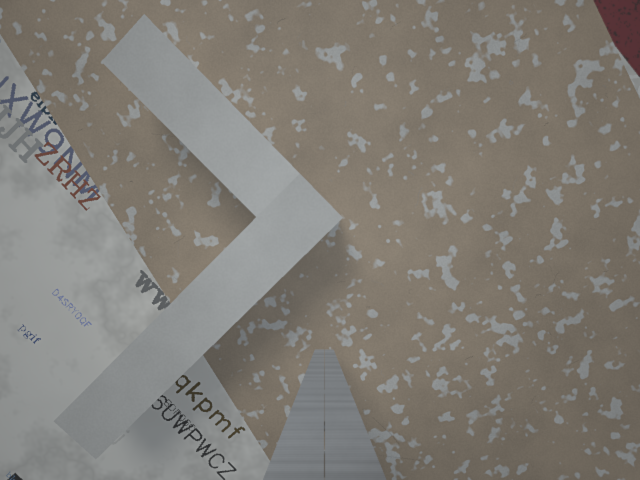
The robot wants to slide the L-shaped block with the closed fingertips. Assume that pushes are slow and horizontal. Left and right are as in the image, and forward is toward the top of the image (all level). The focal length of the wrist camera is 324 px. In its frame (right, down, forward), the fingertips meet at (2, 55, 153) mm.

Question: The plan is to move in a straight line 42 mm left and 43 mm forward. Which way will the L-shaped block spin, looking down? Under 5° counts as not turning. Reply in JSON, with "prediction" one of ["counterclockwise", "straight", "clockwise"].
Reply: {"prediction": "straight"}

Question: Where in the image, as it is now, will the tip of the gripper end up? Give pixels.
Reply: (232, 265)
